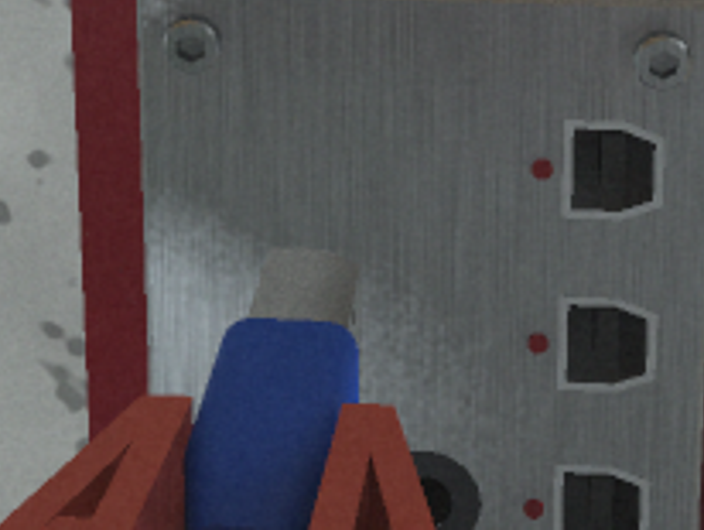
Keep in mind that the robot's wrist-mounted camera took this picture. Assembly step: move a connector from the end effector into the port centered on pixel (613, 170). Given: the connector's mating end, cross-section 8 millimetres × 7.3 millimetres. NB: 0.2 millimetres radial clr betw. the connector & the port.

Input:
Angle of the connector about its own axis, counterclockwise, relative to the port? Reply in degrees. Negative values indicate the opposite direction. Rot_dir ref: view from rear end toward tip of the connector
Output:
0

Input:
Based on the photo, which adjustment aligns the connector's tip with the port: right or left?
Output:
Right

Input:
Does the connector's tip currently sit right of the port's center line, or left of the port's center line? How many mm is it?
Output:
Left, 24.5 mm
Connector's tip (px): (316, 292)
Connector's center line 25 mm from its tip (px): (259, 515)
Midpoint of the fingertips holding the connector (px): (266, 498)
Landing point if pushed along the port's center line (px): (351, 148)
